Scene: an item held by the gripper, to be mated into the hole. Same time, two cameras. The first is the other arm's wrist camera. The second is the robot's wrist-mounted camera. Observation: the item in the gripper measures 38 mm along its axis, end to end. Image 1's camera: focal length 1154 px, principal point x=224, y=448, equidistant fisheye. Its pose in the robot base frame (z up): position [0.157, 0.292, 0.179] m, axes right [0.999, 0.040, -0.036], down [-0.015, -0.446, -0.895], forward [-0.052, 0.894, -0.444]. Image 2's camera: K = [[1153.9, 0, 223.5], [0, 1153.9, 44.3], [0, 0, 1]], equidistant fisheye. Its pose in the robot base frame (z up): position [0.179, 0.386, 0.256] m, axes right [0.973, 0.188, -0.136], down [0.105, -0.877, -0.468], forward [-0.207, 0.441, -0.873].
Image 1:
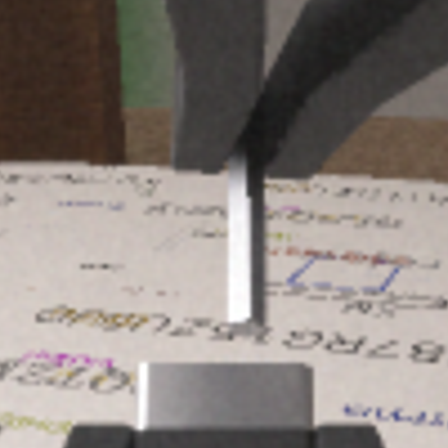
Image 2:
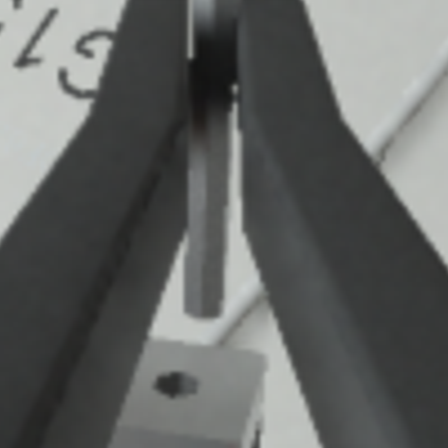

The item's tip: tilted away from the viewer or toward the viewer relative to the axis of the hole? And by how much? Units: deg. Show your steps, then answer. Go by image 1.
Tip at x=247, y=330
20 mm back along its center line: x=246, y=182
If it were straight, that would be at x=246, y=182
The difference has a component of 0.0 px away from the viewer
At about 4.44 px/mm, that's 0.0 / 4.44 = 0.0 mm
Its back end leans asin(0.0 / 20) = 0° that way
Final answer: 0°

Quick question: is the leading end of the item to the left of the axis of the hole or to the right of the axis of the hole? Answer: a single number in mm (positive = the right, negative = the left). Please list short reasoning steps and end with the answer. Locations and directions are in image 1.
Tip at x=247, y=330, hole at x=224, y=398
Gap along the axis ≈ 9.1 mm
Pushed straight in, it lands at x=247, y=404
Its miss has a component of 22.9 px to the right
Scale that way ≈ 9.08 px/mm
Offset = 22.9 / 9.08 = 2.5 mm
Final answer: 2.5

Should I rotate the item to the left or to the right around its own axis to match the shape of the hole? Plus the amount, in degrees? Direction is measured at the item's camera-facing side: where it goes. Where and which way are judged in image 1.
Unclear from this view: probably between 31° left and 11° right. I'd look again from closer, or from another side.

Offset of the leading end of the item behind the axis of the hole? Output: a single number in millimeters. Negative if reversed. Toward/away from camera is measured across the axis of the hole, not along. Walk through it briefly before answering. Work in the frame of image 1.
Image 1: tip at x=247, y=330, hole at x=224, y=398
Image 2: tip at x=204, y=312, hole at x=176, y=384
Let g be the gap along the axis, d the offset away from image 1's camera, and s the offset to the right in image 1
s ≈ 2.5 mm
In image 1 it looks 7.8 mm out along the axis: 0.93 g - 0.38 d = 7.8
In image 2 it looks 8.2 mm out along the axis: 0.83 g + 0.54 d - 0.11 s = 8.2
Solving: g = 9.1 mm, d = 1.7 mm
Final answer: 1.7

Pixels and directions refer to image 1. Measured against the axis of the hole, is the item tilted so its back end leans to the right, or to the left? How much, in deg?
0°
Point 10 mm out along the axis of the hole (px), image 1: x=224, y=316
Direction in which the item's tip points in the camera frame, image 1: [0.00, 0.94, -0.34]
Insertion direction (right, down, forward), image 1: [0.00, 0.94, -0.34]
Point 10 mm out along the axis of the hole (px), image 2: x=179, y=309
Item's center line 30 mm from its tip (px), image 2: x=214, y=55
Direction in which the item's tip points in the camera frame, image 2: [-0.04, 0.96, 0.28]
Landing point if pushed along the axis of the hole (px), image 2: x=201, y=379
